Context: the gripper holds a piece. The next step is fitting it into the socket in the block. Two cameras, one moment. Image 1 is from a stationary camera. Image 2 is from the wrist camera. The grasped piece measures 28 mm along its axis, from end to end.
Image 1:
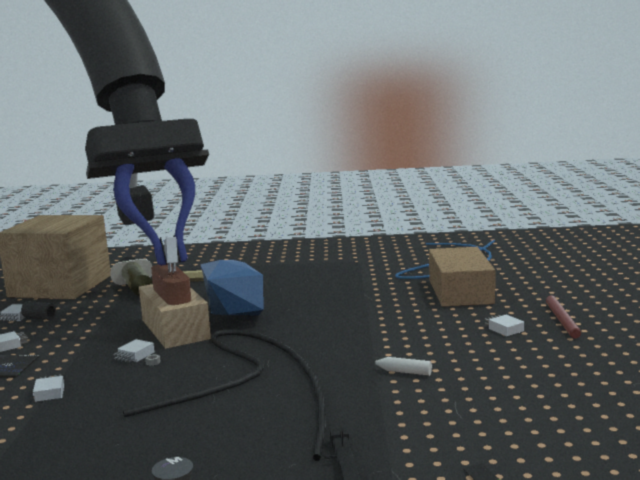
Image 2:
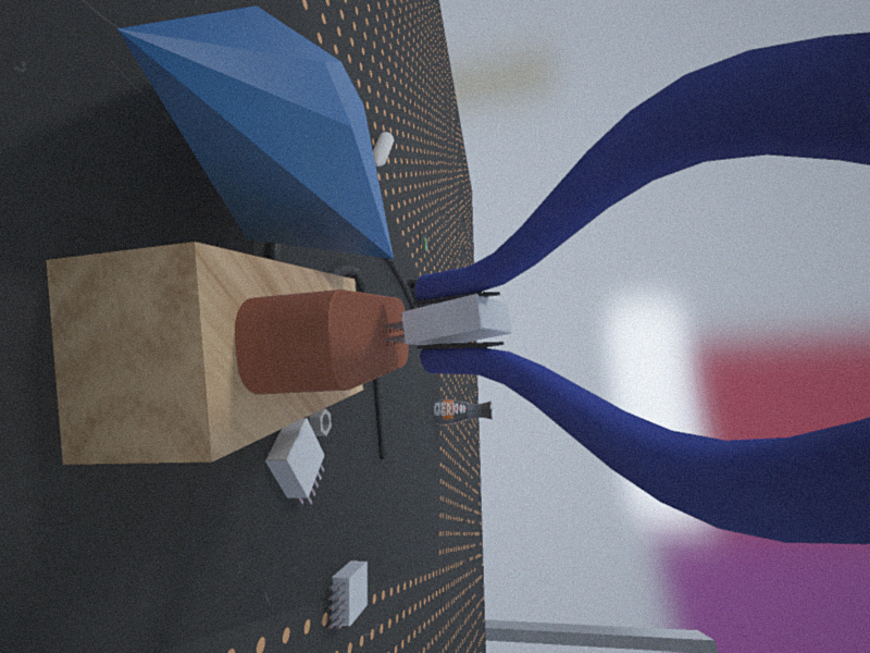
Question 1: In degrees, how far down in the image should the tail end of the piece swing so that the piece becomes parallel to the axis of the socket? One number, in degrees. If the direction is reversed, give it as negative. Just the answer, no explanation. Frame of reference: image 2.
7
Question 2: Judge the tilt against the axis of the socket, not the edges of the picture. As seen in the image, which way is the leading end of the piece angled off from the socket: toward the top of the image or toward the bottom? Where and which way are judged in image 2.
bottom
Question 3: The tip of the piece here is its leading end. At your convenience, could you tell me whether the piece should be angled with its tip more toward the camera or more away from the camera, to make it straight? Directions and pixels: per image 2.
Toward
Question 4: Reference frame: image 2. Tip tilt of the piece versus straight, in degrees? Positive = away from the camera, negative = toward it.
+20°
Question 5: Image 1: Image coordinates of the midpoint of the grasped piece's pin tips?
(172,271)
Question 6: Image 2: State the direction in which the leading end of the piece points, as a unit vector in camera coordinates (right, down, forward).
[-0.85, 0.18, 0.50]
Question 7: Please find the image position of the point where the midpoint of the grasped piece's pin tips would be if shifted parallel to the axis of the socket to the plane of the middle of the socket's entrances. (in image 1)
(172,275)
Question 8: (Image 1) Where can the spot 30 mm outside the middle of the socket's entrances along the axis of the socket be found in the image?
(169,241)
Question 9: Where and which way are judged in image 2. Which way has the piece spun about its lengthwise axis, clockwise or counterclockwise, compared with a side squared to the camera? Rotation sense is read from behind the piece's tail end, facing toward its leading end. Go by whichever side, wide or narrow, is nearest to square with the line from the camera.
Clockwise
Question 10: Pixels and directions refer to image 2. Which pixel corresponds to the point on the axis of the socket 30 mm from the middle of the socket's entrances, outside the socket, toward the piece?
(501,327)
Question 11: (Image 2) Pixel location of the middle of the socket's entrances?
(394,335)
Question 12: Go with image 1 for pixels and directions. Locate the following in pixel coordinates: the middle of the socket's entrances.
(173,276)
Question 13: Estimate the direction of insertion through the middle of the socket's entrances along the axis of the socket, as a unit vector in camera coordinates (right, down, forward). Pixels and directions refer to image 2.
[-0.98, 0.07, 0.18]
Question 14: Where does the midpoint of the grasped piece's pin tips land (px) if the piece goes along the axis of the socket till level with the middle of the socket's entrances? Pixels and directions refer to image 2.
(391,335)
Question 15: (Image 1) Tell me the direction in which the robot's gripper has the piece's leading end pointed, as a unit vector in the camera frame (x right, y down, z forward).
[0.08, 0.99, -0.10]
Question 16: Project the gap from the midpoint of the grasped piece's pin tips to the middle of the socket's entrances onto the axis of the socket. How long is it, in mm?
3.2 mm
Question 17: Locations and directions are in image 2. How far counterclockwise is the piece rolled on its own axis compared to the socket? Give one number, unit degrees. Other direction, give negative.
-8
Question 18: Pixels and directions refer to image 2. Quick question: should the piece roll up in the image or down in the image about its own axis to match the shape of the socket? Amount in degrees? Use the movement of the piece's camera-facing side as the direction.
Down, 8°
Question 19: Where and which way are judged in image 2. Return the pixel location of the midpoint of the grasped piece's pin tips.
(402,334)
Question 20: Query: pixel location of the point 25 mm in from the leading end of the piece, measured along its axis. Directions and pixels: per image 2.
(485,317)
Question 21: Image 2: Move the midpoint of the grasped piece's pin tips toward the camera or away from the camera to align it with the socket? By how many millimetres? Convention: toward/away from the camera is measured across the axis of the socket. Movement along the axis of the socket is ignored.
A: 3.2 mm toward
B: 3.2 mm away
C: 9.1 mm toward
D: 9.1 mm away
B
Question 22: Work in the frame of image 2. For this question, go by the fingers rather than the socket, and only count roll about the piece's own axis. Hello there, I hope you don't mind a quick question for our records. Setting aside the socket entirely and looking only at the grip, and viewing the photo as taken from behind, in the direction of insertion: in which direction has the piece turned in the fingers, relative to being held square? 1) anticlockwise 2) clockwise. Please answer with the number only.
2
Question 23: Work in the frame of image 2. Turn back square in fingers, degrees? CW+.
-7°
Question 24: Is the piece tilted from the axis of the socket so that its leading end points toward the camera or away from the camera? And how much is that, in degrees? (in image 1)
Toward, 21°
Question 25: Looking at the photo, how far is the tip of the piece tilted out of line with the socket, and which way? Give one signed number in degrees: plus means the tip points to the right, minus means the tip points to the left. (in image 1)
-2°
